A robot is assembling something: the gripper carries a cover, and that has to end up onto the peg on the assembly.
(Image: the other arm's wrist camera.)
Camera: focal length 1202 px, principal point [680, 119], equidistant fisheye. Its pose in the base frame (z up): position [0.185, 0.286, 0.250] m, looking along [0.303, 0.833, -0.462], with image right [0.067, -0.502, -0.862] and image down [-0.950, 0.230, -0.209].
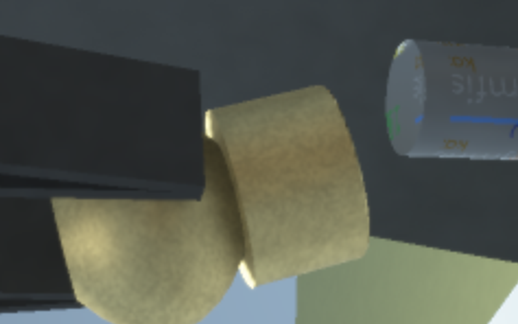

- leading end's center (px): [340, 171]
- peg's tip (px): [404, 97]
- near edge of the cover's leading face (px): [362, 176]
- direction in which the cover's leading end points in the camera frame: [0.85, -0.22, 0.49]
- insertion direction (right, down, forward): [0.84, 0.05, 0.54]
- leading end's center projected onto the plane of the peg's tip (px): [370, 172]
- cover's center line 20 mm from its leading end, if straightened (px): [173, 165]
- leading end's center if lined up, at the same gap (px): [372, 95]
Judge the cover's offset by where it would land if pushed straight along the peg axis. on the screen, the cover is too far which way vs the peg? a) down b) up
a
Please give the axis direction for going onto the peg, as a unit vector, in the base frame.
[0.18, 0.04, -0.98]
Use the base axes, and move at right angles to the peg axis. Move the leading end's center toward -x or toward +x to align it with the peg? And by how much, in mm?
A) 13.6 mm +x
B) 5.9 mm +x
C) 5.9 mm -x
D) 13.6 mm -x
B
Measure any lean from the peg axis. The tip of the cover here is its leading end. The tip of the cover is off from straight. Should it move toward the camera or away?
away
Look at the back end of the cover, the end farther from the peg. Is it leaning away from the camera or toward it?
Away
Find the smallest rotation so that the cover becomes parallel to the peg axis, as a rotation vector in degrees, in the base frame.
[6, 14, 2]
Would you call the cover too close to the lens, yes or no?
No
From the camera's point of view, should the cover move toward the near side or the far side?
Toward the near side.
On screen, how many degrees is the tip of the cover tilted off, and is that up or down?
15°, up
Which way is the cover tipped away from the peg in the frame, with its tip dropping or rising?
rising
